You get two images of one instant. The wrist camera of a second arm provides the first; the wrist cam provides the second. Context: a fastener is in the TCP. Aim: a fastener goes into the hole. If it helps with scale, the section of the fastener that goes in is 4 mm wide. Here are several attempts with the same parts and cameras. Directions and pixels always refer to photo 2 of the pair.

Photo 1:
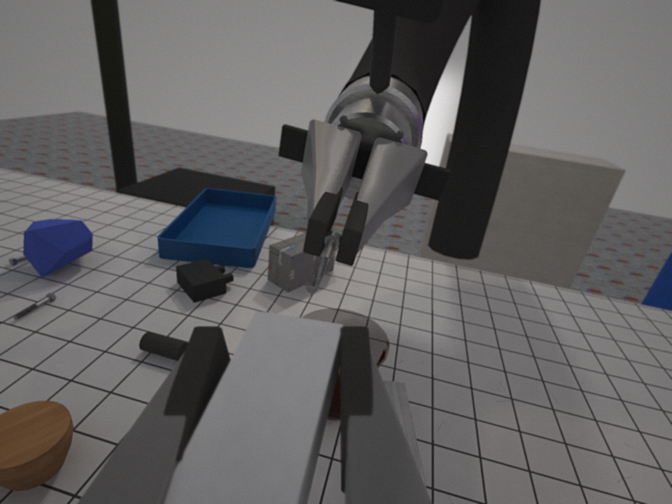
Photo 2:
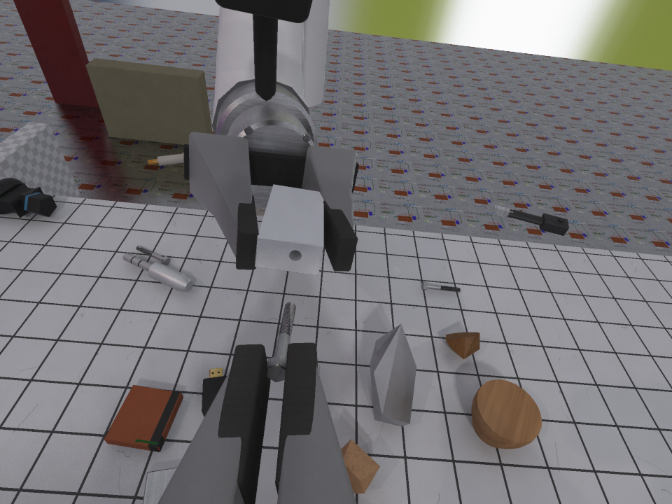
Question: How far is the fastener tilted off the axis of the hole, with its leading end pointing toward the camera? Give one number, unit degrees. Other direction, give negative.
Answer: -3
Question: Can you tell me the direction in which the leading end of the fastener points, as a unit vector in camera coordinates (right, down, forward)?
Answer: [0.01, -0.47, 0.88]

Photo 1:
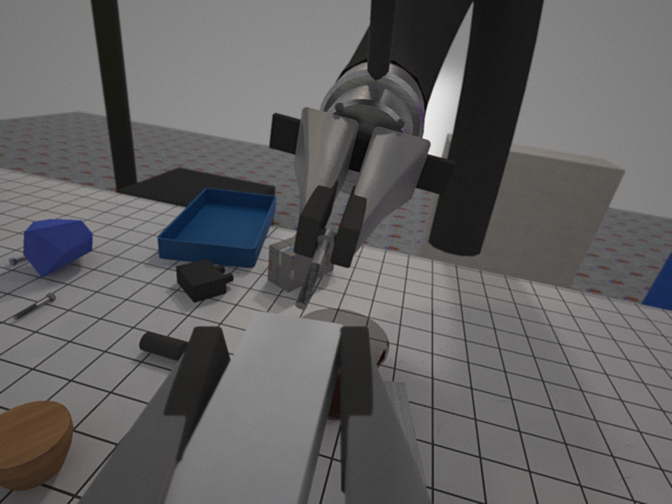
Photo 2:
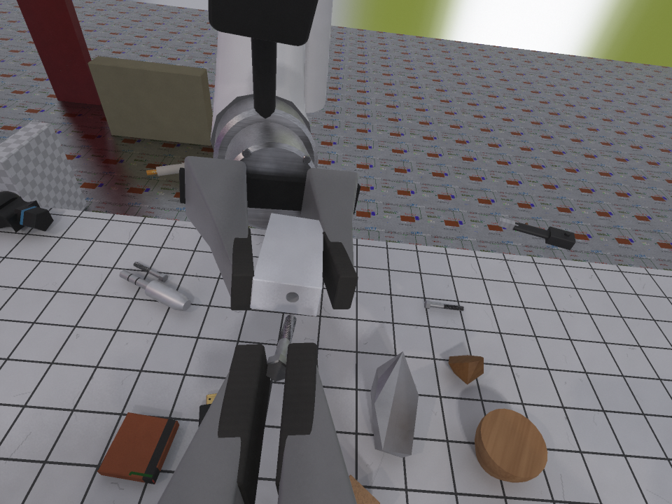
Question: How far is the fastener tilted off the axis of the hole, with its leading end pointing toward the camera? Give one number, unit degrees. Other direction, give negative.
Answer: -14
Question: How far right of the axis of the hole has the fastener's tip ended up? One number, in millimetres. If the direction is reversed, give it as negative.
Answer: 0
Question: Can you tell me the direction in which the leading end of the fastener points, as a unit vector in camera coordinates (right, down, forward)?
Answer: [0.01, -0.29, 0.96]

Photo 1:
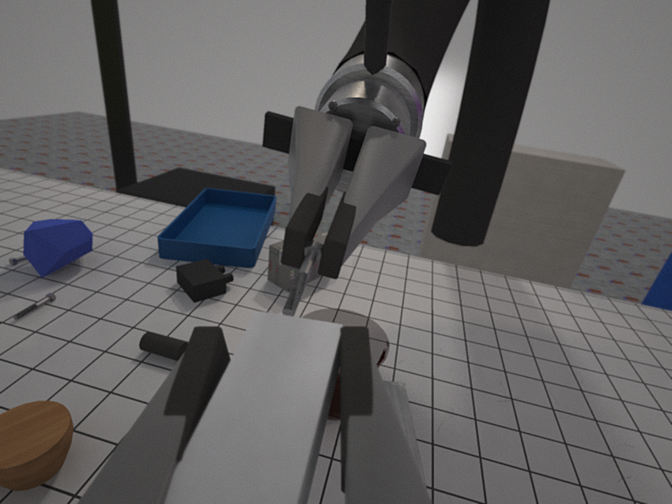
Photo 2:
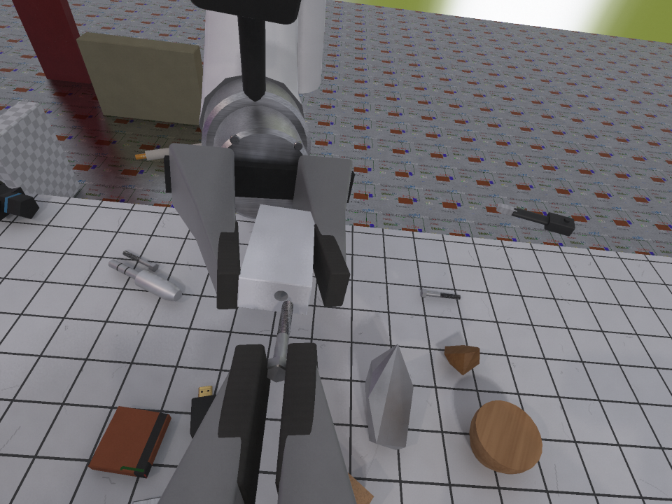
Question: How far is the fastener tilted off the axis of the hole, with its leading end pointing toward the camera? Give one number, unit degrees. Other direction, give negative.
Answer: -5
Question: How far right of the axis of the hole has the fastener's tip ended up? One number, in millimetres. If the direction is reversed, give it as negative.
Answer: 3
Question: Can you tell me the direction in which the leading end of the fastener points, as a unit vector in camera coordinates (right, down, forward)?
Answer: [-0.02, -0.49, 0.87]

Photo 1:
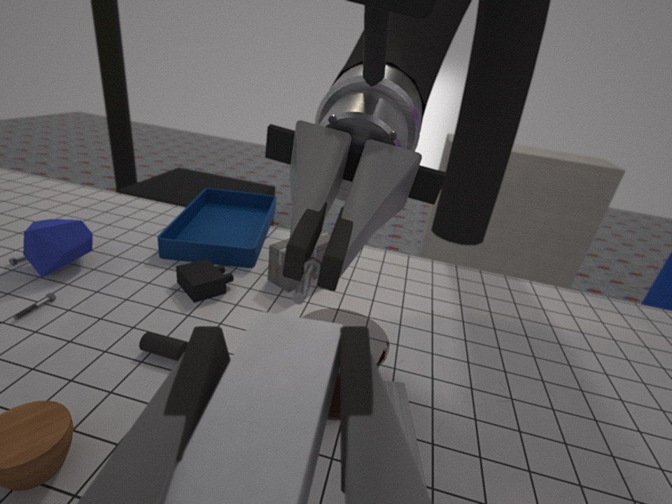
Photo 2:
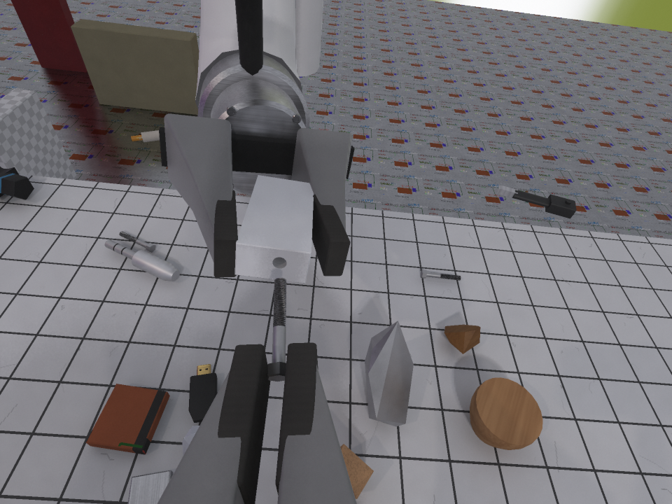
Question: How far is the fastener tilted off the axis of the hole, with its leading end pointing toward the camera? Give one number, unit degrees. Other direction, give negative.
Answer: 20
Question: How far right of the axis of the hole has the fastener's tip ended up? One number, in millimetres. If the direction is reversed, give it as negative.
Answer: 1
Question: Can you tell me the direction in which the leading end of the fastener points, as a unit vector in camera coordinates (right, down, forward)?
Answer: [-0.06, -0.83, 0.56]
